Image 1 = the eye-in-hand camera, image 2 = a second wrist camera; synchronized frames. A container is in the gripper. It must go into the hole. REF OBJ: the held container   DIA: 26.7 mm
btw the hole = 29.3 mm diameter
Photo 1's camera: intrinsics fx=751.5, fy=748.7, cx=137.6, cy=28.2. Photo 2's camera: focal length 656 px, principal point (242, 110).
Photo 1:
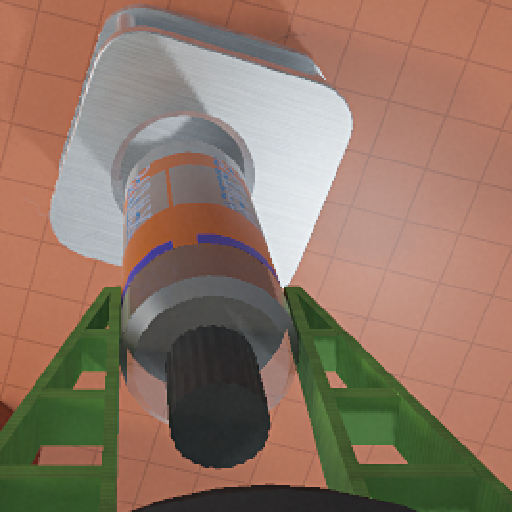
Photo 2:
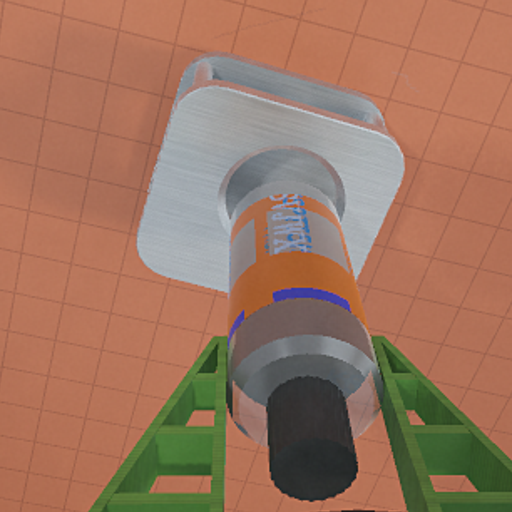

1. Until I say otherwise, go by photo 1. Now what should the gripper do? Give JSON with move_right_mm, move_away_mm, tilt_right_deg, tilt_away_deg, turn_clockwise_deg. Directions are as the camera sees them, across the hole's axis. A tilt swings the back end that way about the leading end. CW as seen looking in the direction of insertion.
{"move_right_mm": 0.1, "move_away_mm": 0.5, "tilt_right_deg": 0, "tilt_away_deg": 1, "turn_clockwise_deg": 0}
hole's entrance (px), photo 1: (183, 178)
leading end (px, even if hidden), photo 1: (185, 194)
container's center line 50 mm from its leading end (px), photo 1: (206, 337)
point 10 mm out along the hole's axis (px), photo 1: (186, 198)
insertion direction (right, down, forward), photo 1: [-0.01, -0.24, 0.97]
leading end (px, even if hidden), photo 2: (284, 224)
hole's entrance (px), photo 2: (281, 203)
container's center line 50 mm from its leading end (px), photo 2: (302, 377)
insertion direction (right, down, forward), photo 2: [-0.01, -0.37, 0.93]
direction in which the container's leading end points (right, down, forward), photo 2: [-0.01, -0.38, 0.93]
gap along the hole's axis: 9.3 mm
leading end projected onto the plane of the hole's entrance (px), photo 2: (281, 205)
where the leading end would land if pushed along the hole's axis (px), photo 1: (182, 176)
